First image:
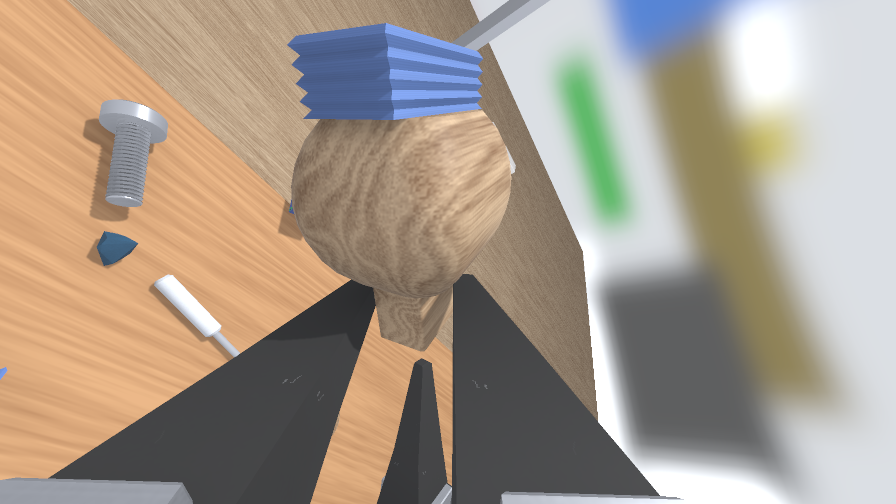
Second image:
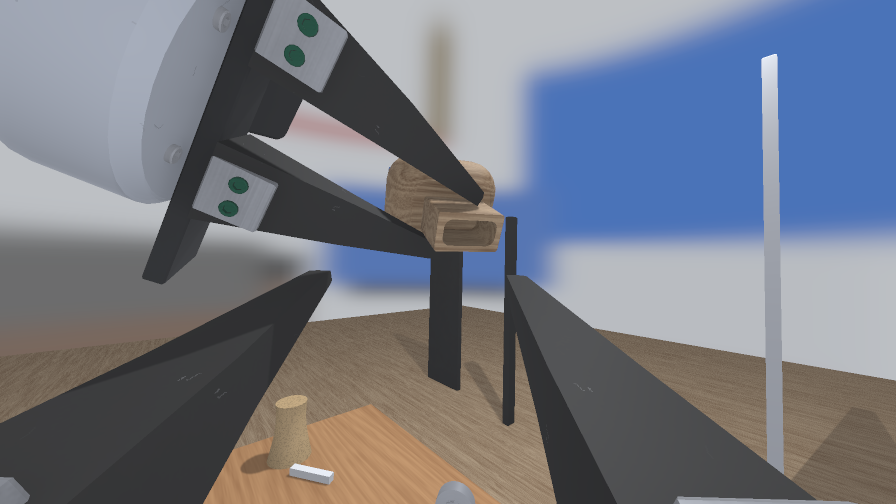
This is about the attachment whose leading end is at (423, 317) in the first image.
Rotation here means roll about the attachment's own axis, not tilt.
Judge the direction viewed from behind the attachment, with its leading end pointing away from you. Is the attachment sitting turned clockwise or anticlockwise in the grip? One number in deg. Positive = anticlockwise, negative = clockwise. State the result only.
-24.7
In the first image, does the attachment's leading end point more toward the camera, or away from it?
away
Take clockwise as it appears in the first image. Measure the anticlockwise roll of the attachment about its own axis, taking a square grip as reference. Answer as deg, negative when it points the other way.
-24.7
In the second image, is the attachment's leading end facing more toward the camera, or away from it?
toward
